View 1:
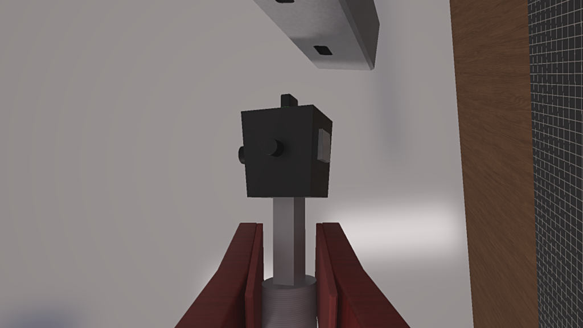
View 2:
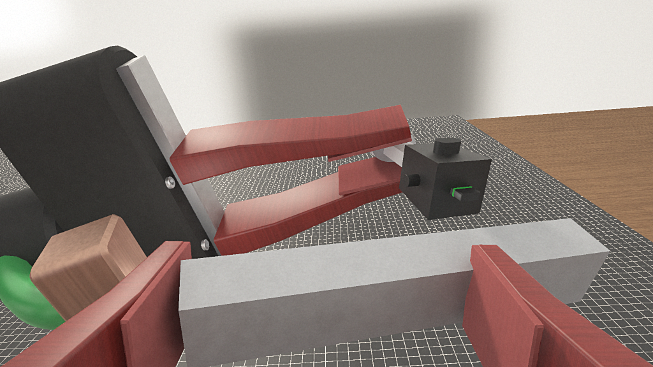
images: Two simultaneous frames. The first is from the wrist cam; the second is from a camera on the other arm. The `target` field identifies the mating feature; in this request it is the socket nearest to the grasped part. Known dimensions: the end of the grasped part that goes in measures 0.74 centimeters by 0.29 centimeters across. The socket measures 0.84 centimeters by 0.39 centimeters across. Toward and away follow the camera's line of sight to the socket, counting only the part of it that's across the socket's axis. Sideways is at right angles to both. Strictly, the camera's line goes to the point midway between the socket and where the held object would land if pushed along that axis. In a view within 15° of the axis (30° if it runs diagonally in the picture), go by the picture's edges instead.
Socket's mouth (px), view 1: (323, 50)
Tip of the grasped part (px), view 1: (289, 97)
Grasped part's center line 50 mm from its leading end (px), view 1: (289, 274)
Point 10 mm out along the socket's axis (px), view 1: (319, 84)
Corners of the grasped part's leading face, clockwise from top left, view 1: (280, 94), (289, 93), (298, 100), (289, 101)
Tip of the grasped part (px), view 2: (470, 196)
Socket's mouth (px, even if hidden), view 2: (501, 243)
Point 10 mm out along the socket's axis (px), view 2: (483, 223)
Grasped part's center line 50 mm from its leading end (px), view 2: (396, 147)
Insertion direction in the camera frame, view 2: [0.26, 0.53, -0.81]
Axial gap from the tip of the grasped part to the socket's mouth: 15.0 mm
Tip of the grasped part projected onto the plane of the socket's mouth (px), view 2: (498, 225)
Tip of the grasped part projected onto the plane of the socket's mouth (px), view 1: (295, 45)
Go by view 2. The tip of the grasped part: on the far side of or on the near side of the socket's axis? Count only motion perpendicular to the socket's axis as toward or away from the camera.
Near side
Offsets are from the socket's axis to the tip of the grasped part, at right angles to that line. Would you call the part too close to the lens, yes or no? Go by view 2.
Yes
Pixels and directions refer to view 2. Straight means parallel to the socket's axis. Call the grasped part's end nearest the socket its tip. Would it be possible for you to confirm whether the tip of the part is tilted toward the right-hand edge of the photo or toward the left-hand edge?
It is tilted toward the right-hand edge.
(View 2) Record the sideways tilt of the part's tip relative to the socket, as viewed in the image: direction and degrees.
Right, 9°
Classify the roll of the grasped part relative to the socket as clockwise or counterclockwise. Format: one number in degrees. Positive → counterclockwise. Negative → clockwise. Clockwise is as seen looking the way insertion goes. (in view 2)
1
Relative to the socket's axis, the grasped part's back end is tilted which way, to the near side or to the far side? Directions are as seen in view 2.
Far side
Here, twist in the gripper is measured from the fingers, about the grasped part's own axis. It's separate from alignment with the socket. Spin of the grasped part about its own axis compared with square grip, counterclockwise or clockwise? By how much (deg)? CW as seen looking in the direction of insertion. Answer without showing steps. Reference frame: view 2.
Counterclockwise, 21°
